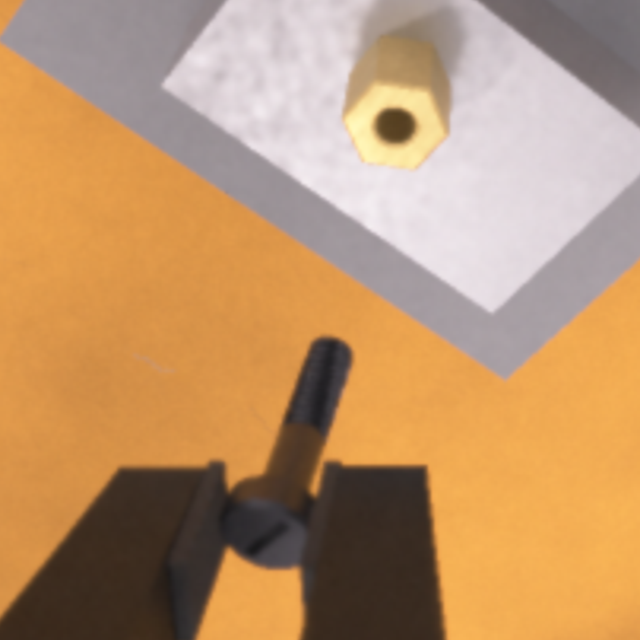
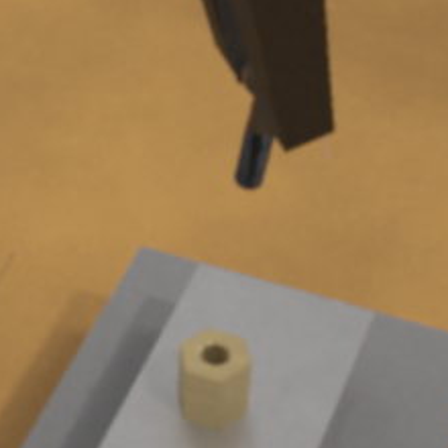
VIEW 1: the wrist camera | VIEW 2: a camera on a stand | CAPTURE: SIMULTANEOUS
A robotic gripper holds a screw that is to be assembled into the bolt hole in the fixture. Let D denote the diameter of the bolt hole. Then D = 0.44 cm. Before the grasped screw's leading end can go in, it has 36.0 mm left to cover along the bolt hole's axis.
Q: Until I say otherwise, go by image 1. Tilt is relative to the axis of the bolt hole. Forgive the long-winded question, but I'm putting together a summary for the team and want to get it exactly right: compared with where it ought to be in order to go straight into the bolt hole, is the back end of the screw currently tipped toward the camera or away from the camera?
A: Away
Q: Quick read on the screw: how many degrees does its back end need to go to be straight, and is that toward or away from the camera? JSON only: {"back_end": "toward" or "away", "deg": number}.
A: {"back_end": "toward", "deg": 4.7}
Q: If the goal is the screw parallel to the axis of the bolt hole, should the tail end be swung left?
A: no
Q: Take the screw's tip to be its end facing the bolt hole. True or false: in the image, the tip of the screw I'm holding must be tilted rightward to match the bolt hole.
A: False
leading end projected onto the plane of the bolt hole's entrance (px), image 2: (233, 366)
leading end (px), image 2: (248, 180)
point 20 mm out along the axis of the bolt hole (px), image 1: (383, 231)
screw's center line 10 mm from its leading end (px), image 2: (261, 126)
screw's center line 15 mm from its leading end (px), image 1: (286, 484)
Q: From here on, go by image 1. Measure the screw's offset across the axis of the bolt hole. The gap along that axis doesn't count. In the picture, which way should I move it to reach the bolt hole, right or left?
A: right
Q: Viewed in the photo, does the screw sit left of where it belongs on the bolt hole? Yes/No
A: Yes
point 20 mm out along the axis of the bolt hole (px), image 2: (221, 255)
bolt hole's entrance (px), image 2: (215, 353)
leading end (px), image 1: (331, 352)
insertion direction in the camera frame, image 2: [-0.03, 0.67, 0.74]
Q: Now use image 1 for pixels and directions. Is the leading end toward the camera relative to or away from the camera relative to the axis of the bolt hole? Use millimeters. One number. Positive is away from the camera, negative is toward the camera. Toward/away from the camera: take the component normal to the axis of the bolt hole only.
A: +2.1
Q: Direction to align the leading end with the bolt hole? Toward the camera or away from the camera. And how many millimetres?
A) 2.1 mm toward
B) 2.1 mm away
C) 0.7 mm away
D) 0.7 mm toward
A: A
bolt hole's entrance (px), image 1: (395, 127)
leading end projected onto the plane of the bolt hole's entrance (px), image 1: (364, 141)
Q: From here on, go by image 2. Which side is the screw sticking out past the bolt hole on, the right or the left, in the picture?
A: right
